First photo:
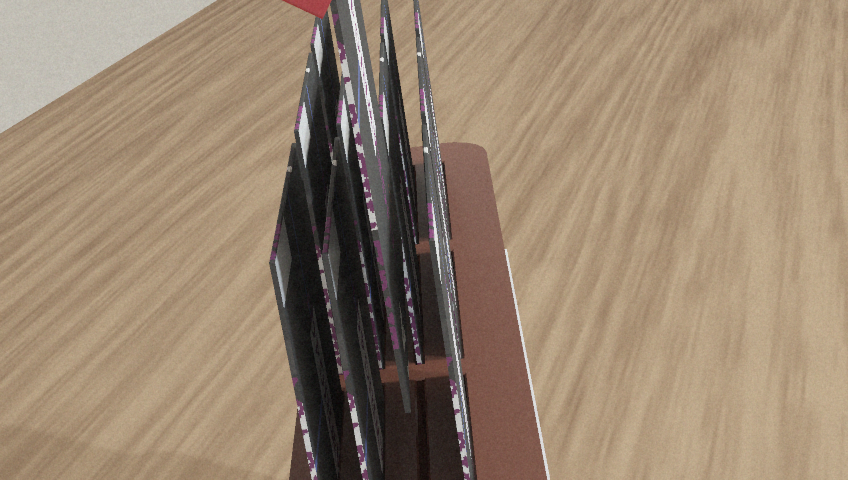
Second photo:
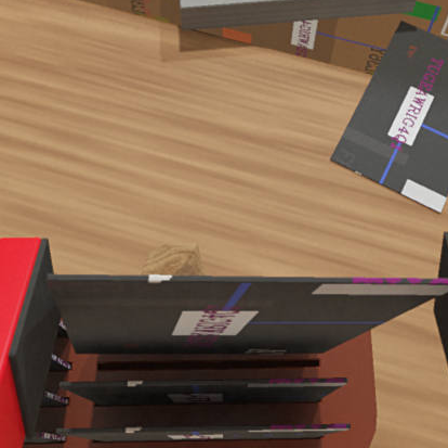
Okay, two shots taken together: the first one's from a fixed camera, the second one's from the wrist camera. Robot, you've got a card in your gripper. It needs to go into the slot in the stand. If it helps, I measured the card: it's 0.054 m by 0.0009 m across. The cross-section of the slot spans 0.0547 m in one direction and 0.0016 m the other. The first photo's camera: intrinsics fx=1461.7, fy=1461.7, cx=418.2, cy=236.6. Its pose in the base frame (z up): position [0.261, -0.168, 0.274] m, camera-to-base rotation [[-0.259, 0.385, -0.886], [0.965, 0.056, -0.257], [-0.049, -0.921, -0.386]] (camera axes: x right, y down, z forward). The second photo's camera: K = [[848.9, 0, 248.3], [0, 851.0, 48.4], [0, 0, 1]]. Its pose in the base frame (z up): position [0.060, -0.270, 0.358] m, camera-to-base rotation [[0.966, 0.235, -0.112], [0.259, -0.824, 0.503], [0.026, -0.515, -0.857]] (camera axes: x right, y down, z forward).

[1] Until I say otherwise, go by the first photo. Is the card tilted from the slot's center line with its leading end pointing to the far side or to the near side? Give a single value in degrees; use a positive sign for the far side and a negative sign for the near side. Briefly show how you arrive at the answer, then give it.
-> If it were straight, the card would be seen about 64° from end-on
It's seen about 58° from end-on
Its rear end leans 64 - 58 = 6° to the near side, so its leading end points to the far side
Answer: +6
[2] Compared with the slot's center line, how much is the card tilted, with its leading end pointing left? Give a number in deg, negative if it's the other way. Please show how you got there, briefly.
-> Leading end at (403, 320)
50 mm back along its center line: (355, 52)
If it were straight, that would be at (358, 40)
The difference has a component of 4.3 px left
At about 6.37 px/mm, that's 4.3 / 6.37 = 0.7 mm
Its rear end leans asin(0.7 / 50) = 1° that way, so its leading end points right
Answer: -1
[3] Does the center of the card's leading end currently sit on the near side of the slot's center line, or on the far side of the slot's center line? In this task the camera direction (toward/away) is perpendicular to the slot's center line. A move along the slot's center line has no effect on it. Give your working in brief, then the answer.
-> Leading end at (403, 320), slot at (422, 451)
Gap along the axis ≈ 25.5 mm
Pushed straight in, it lands at (424, 447)
Its miss has a component of 3.7 px to the far side
Scale that way ≈ 2.9 px/mm
Offset = 3.7 / 2.9 = 1.3 mm
Answer: Far side
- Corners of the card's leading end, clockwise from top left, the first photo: (397, 248), (402, 247), (410, 408), (405, 408)
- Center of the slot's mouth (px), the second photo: (208, 364)
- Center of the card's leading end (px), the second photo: (201, 351)
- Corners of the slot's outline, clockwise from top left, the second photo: (100, 363), (316, 359), (316, 366), (100, 369)
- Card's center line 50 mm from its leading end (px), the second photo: (227, 319)
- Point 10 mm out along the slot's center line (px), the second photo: (208, 360)
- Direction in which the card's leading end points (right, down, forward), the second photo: [-0.14, 0.43, 0.89]
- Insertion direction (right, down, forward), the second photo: [-0.03, 0.43, 0.90]
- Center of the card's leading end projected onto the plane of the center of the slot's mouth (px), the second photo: (203, 363)
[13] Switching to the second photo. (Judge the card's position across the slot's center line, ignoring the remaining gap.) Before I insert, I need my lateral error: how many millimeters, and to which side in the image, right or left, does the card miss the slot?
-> 1.3 mm, left
